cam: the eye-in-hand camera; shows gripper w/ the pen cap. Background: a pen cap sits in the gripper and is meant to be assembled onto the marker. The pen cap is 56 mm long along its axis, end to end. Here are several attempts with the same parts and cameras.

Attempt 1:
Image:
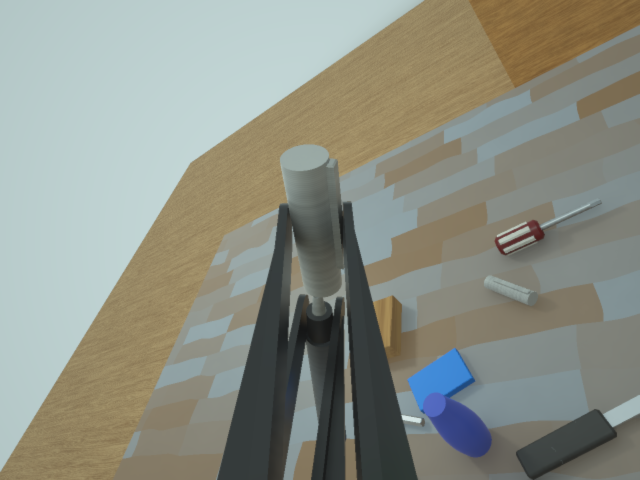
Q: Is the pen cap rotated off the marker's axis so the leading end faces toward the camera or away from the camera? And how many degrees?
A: 0 degrees
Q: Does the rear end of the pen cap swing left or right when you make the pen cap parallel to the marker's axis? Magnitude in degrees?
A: right, 2 degrees
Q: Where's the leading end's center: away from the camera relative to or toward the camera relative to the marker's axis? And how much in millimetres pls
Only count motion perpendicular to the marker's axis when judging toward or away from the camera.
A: away, 0.9 mm
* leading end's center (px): (322, 283)
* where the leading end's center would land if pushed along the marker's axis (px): (323, 292)
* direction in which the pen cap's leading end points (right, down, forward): [0.10, 0.74, 0.66]

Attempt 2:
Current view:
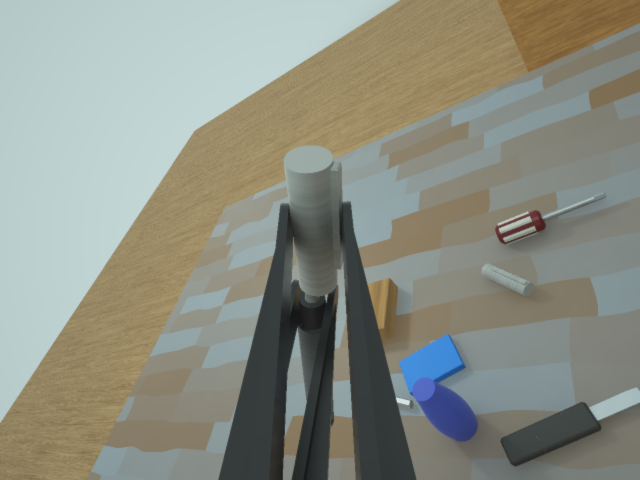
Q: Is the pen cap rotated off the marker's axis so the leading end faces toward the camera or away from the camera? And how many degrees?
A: toward, 1 degree
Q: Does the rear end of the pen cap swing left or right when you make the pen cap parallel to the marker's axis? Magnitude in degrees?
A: right, 1 degree
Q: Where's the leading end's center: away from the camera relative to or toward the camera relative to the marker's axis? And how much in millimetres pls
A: toward, 0.3 mm
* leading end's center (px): (318, 281)
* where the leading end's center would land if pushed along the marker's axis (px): (318, 282)
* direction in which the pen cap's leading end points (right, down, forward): [0.05, 0.72, 0.69]

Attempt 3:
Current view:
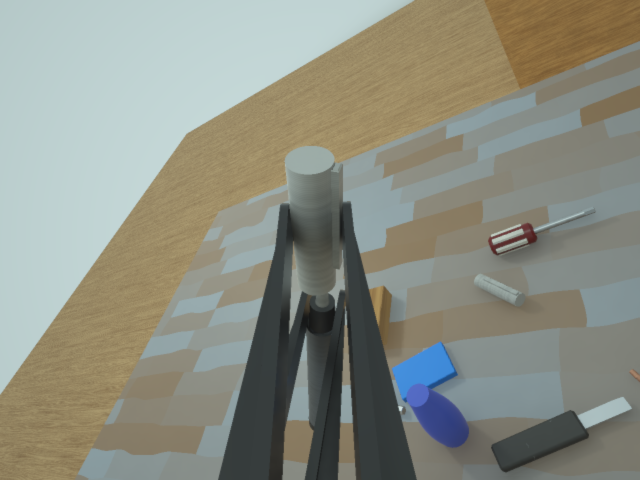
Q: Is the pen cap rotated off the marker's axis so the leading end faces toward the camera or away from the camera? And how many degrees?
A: away, 1 degree
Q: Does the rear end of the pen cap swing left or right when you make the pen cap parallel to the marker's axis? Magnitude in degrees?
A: right, 2 degrees
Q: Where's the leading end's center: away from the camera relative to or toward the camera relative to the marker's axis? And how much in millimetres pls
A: toward, 3.3 mm
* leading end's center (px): (316, 280)
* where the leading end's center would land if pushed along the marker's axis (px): (316, 293)
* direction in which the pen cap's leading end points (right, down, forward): [0.03, 0.71, 0.70]

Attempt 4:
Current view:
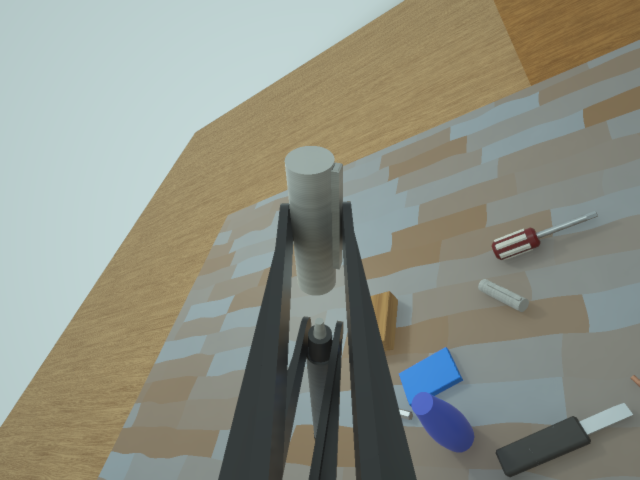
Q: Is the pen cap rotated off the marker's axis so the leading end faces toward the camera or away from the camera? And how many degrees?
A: 0 degrees
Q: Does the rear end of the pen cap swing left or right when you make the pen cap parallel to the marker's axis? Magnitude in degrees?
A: 0 degrees
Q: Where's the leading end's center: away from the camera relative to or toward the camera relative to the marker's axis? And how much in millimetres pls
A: 0.0 mm
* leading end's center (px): (316, 280)
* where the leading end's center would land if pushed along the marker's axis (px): (319, 321)
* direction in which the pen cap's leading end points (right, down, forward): [0.03, 0.71, 0.70]

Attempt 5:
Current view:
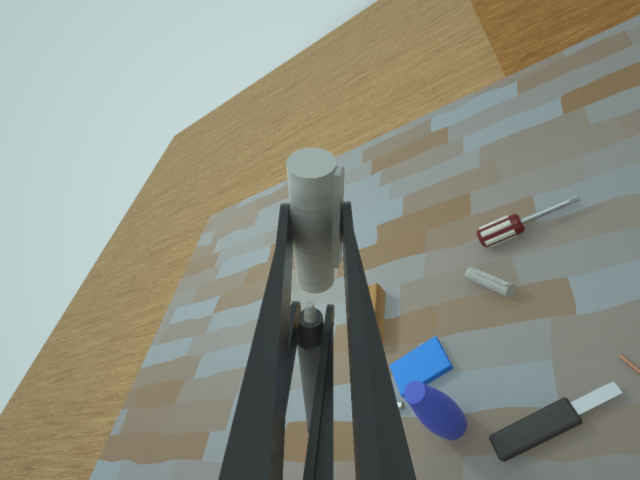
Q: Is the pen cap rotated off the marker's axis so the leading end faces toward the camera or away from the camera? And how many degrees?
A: away, 3 degrees
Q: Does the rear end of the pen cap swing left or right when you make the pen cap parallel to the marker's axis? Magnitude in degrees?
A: left, 1 degree
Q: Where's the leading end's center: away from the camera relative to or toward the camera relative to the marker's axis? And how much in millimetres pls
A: toward, 0.3 mm
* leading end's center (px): (315, 278)
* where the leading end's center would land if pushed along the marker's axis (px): (317, 303)
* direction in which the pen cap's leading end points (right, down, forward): [0.01, 0.68, 0.73]

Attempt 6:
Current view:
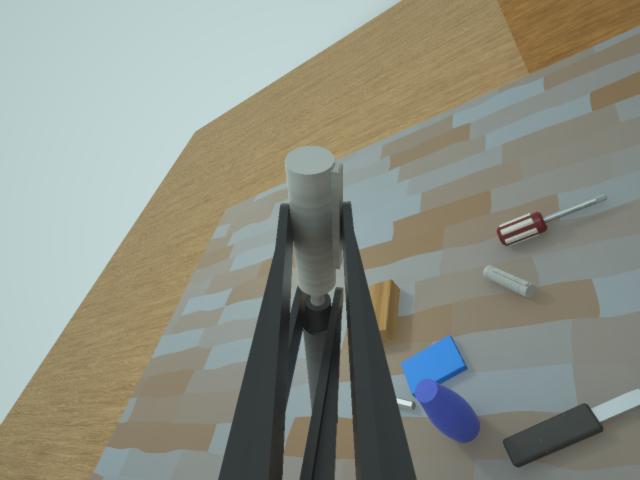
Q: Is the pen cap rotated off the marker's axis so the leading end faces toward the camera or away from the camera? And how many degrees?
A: 0 degrees
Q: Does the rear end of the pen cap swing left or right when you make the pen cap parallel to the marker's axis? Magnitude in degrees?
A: 0 degrees
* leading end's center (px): (316, 280)
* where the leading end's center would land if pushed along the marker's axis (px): (317, 285)
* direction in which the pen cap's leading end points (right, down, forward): [0.03, 0.71, 0.70]

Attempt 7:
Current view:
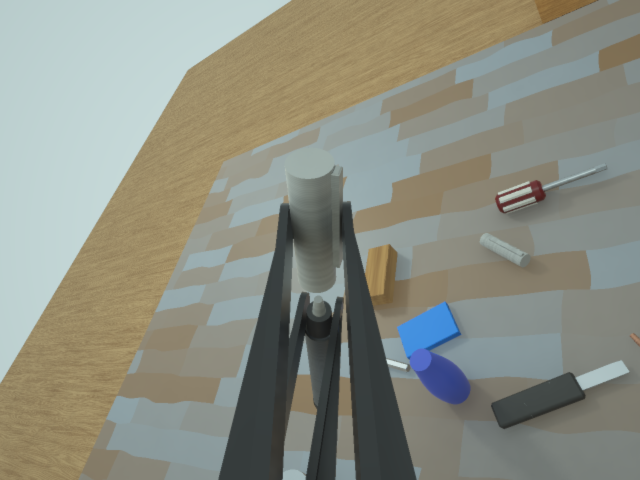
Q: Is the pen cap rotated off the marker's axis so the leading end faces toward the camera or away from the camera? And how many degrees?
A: toward, 4 degrees
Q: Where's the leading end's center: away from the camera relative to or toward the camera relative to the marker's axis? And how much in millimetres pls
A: away, 2.5 mm
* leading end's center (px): (317, 277)
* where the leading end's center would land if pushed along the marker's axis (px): (318, 293)
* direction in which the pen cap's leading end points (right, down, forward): [0.04, 0.67, 0.74]

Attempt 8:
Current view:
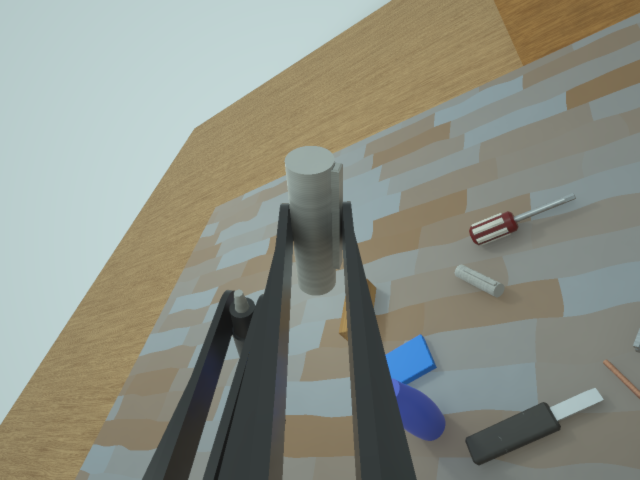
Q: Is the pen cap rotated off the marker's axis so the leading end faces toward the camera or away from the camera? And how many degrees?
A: 0 degrees
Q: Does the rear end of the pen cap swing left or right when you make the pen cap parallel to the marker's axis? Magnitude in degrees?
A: left, 1 degree
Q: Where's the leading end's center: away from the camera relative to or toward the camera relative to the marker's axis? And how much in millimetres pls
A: toward, 7.0 mm
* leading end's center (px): (316, 280)
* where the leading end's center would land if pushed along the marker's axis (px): (317, 292)
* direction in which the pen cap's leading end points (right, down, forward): [0.03, 0.71, 0.70]
